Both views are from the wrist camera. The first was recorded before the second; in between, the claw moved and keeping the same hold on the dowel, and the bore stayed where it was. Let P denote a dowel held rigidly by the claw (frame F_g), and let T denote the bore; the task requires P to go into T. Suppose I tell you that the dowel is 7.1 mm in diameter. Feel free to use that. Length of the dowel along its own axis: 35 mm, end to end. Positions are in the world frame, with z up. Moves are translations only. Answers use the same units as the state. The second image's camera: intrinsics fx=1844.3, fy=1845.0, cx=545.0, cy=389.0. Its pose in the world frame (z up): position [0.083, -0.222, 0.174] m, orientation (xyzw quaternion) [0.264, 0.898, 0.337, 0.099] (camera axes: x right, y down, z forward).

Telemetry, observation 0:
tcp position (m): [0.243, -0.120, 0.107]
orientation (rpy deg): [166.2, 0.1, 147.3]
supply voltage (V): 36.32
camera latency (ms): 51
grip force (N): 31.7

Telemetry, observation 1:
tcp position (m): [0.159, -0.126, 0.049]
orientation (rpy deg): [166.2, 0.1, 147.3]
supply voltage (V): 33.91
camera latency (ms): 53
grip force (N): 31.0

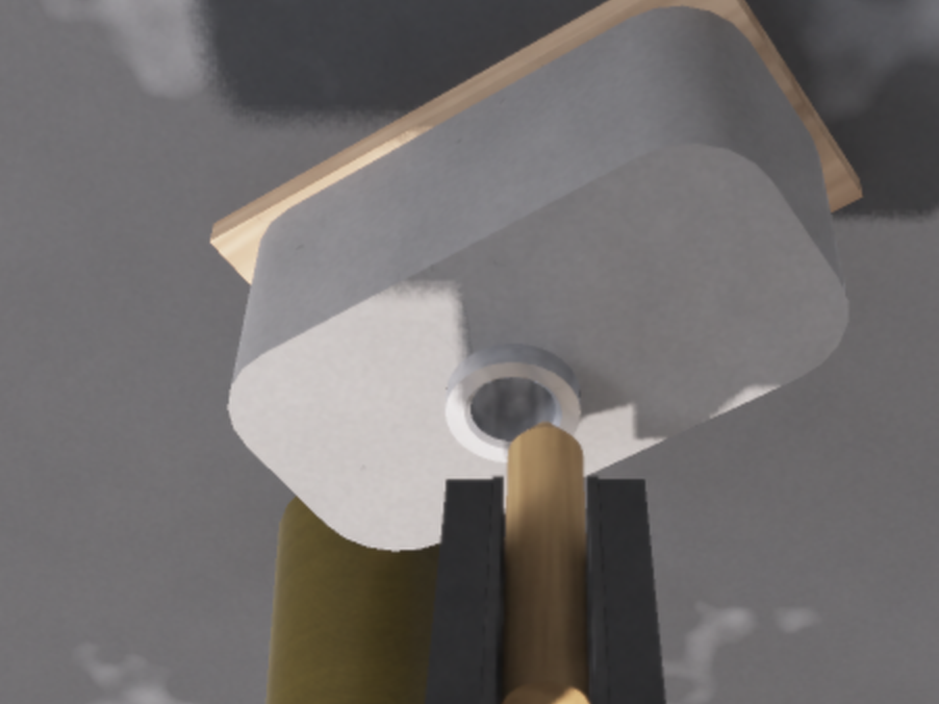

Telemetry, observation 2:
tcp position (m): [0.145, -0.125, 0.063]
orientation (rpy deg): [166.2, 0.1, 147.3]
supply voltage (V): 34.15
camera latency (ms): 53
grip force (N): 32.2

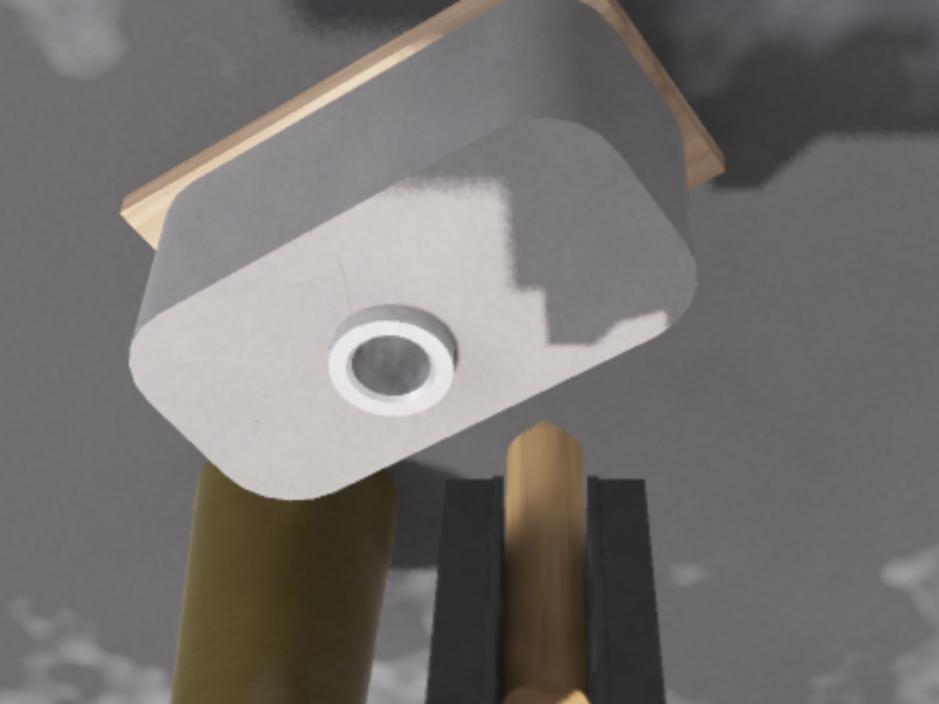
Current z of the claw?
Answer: 0.063 m

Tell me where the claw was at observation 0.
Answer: [0.243, -0.120, 0.107]
